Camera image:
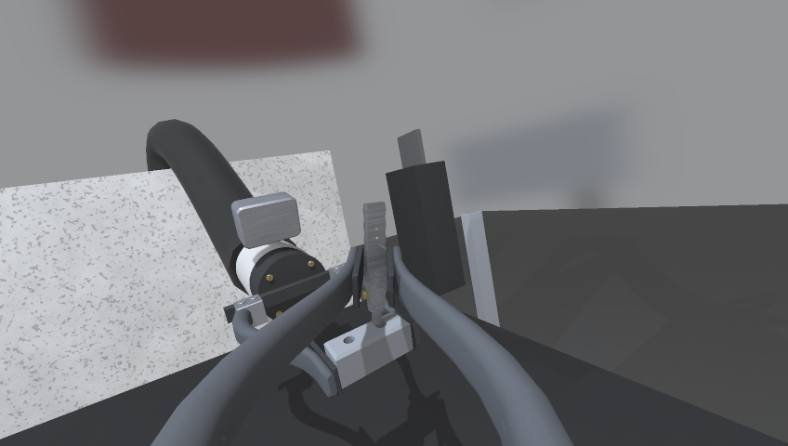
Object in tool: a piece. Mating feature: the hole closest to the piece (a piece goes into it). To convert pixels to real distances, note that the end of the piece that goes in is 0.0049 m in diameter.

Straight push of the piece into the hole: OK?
No. Swing the piece's tail end 7° left, pivoting on its tip. Move the piece 2 mm right and 2 mm to the near side. Then push it straight in.

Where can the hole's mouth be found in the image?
(380, 324)

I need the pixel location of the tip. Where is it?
(376, 322)

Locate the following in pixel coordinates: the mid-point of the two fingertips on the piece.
(375, 258)

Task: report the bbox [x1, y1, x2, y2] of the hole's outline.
[375, 321, 386, 327]

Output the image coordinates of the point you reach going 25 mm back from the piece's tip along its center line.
(375, 276)

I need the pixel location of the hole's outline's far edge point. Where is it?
(380, 321)

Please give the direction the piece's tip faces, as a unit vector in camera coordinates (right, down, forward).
[0.00, 0.97, 0.25]

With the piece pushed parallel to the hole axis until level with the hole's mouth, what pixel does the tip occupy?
(376, 322)

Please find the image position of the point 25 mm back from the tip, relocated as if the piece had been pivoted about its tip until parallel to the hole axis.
(369, 276)
